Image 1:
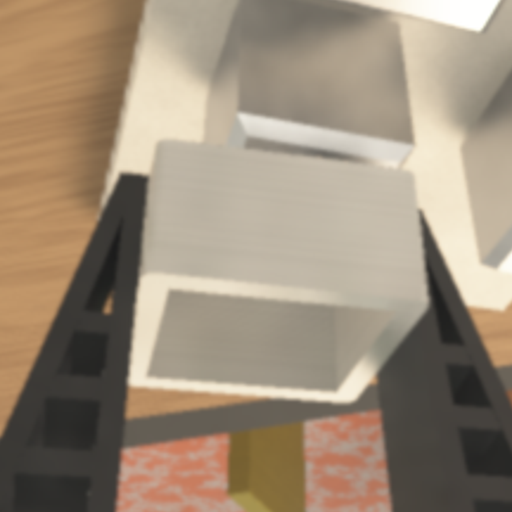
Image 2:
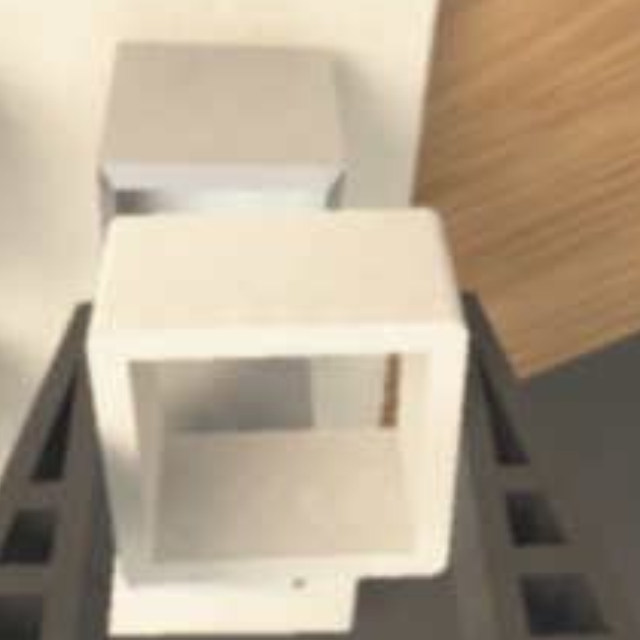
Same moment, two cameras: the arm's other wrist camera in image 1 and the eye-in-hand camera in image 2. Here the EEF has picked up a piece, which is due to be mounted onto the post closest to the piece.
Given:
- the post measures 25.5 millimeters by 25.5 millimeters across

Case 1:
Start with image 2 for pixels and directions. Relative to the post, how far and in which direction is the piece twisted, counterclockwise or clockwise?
It's twisted 3.4° counterclockwise.

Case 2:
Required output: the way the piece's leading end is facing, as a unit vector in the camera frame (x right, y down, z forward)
[-0.05, -0.57, 0.82]

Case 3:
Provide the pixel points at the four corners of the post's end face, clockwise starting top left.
[114, 188], [325, 193], [313, 344], [123, 342]

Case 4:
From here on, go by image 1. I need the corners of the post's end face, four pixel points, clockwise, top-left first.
[247, 135], [398, 162], [347, 246], [212, 226]

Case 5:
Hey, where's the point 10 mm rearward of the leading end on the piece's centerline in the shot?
[263, 287]

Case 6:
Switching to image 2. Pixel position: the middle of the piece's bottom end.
[278, 340]

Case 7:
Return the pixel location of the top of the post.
[220, 271]

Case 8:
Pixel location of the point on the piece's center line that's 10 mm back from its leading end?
[280, 404]

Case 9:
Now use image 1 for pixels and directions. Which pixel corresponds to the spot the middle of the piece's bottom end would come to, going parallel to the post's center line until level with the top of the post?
[264, 176]

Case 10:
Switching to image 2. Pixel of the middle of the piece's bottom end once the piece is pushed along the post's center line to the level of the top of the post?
[277, 292]

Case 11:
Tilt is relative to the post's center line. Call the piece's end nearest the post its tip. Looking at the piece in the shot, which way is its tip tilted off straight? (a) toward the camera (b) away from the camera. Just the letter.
b

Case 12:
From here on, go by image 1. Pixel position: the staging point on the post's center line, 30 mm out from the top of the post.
[306, 389]

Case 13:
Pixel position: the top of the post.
[301, 195]

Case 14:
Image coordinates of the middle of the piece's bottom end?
[264, 221]

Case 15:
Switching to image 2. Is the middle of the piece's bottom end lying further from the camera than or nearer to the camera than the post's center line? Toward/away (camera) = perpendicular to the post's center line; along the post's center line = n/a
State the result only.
further

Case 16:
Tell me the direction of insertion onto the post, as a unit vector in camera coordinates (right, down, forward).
[-0.06, -0.62, 0.78]

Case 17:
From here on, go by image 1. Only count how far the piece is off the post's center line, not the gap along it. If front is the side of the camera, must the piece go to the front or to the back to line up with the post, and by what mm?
To the back, 4.6 mm.

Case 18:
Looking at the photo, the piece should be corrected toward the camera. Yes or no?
No
